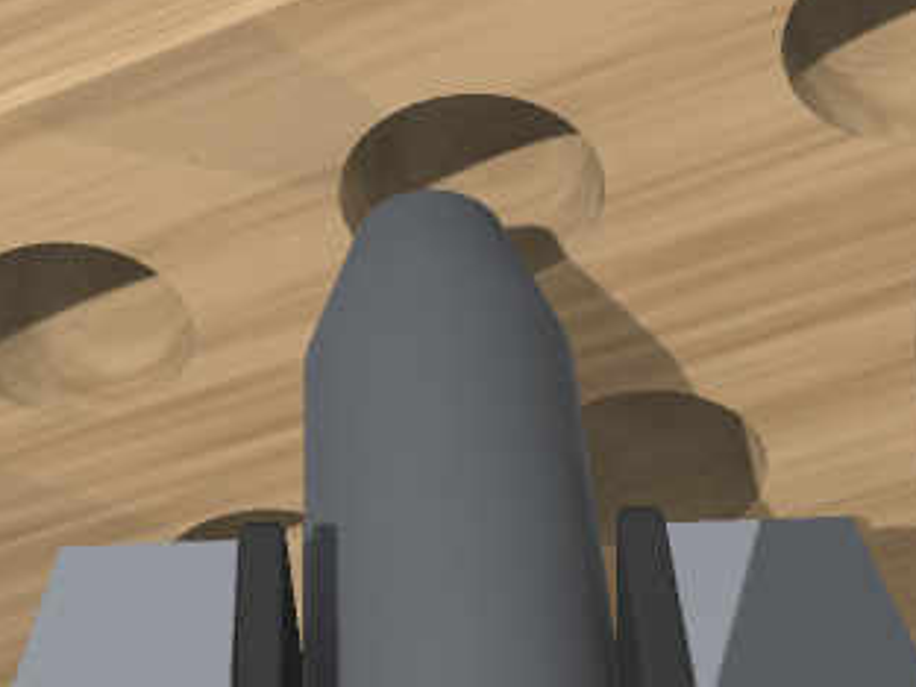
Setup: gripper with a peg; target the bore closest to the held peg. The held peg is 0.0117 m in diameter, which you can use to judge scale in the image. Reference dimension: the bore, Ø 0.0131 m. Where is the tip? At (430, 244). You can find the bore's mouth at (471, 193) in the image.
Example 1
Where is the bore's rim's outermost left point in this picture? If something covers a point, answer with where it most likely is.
(339, 200)
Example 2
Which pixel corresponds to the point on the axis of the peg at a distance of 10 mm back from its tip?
(443, 428)
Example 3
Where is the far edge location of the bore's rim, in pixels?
(477, 287)
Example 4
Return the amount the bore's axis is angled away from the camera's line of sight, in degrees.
46
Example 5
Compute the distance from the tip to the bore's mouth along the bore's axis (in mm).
4.2
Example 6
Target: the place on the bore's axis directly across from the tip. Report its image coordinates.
(477, 260)
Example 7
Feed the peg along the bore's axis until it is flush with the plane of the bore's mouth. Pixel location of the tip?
(426, 178)
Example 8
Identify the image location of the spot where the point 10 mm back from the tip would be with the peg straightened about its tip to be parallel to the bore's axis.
(441, 428)
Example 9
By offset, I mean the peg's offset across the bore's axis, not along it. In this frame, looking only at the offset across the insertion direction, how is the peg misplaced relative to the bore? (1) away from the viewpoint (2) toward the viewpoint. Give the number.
2
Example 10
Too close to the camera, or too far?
Too close.
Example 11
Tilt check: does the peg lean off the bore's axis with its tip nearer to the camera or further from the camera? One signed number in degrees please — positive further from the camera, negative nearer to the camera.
0
